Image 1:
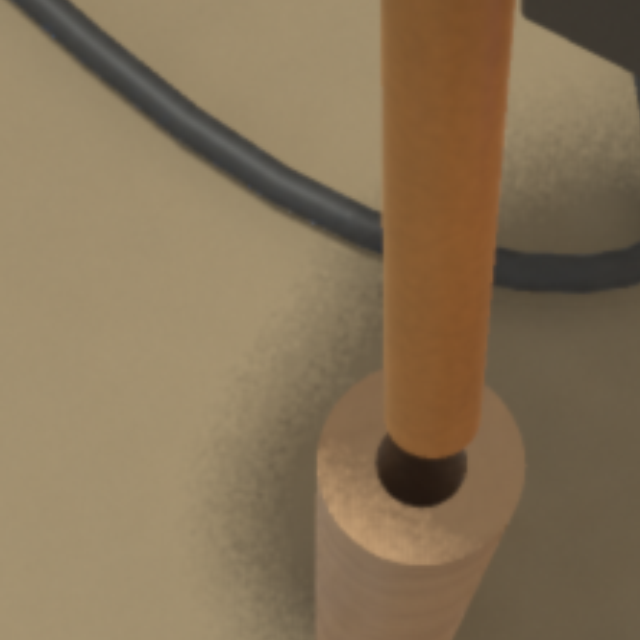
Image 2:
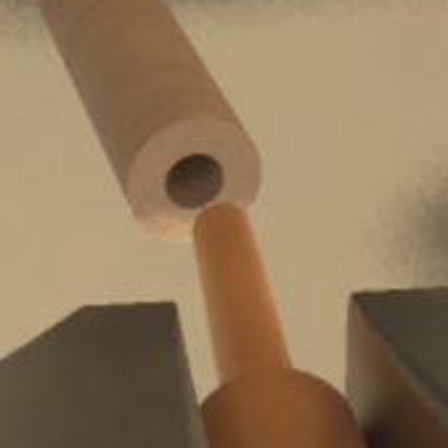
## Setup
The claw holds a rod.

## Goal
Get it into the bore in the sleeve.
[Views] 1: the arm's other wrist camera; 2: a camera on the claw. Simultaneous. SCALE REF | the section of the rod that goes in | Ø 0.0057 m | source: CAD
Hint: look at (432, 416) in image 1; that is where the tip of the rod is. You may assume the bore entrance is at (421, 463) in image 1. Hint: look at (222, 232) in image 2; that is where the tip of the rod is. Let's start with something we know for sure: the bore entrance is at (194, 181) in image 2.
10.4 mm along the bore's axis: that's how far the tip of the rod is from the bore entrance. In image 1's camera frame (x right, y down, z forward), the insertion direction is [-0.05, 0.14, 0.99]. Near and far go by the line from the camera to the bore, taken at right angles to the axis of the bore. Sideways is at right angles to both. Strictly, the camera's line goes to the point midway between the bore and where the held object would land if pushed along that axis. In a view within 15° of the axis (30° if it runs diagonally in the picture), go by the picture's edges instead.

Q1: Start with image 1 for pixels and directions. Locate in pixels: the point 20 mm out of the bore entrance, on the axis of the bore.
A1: (444, 365)
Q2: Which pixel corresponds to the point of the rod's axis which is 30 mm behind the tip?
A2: (446, 48)
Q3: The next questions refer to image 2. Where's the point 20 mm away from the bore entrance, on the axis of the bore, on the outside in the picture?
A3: (250, 285)
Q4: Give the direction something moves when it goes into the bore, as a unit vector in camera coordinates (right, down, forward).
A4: [-0.16, -0.61, 0.78]
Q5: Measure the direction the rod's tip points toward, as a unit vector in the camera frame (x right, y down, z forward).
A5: [0.04, -0.46, 0.89]
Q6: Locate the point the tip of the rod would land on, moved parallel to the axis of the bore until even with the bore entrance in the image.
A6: (194, 181)
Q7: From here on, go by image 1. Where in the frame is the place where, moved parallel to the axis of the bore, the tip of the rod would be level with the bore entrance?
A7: (421, 462)
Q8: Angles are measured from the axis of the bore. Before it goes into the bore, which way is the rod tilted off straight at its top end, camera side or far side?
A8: Far side
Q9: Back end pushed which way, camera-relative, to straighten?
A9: Toward the camera.
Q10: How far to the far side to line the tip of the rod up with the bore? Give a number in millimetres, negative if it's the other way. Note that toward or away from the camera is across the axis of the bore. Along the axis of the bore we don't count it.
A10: -0.1
